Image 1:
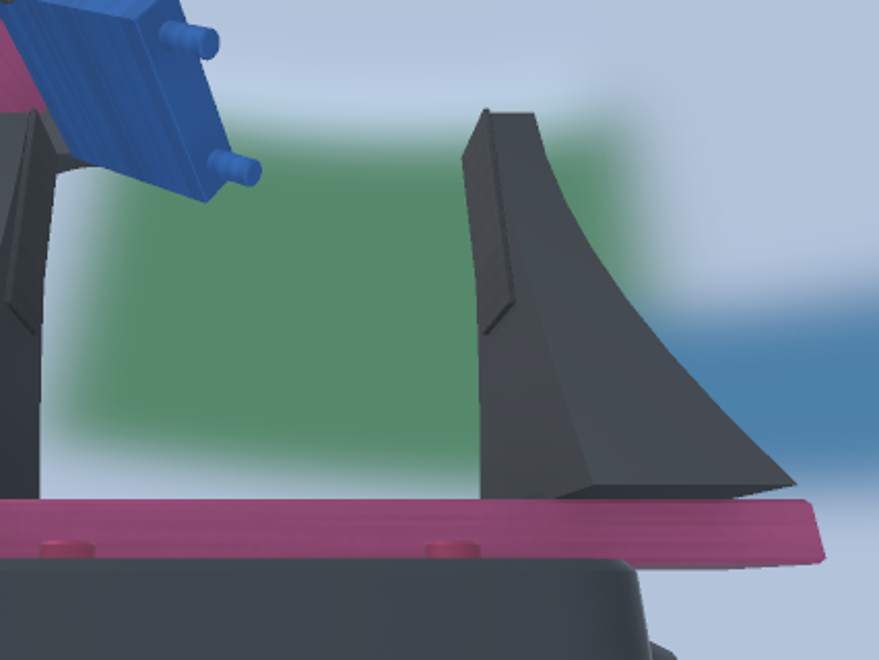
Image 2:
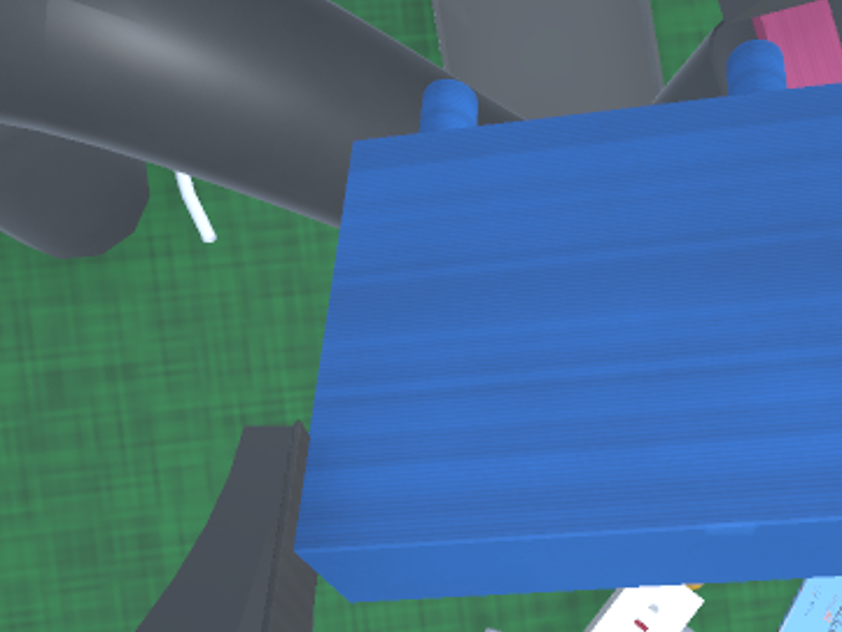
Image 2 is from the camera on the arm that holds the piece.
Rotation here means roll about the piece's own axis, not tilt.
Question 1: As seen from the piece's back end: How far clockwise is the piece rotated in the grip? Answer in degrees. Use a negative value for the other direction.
-9
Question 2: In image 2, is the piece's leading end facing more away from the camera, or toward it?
Away
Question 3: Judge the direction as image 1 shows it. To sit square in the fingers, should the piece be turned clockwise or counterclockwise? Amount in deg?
Counterclockwise, 9 degrees
